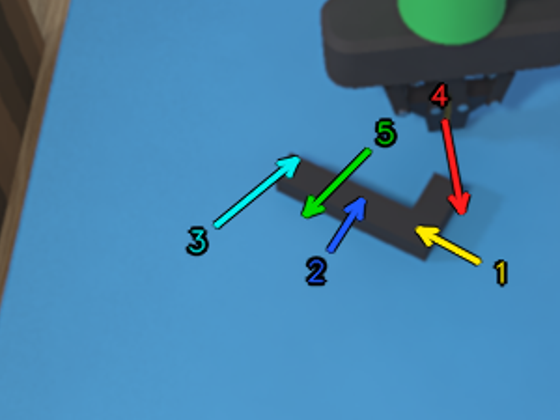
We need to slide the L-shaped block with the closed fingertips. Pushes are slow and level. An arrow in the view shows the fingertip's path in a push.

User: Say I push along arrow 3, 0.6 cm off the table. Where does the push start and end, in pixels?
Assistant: From (216, 225) to (296, 160)

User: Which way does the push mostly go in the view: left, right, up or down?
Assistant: right

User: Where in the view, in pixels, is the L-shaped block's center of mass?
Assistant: (374, 205)

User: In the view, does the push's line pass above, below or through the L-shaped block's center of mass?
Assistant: Above it

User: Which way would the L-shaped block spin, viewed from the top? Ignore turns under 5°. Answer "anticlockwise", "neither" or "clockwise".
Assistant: clockwise
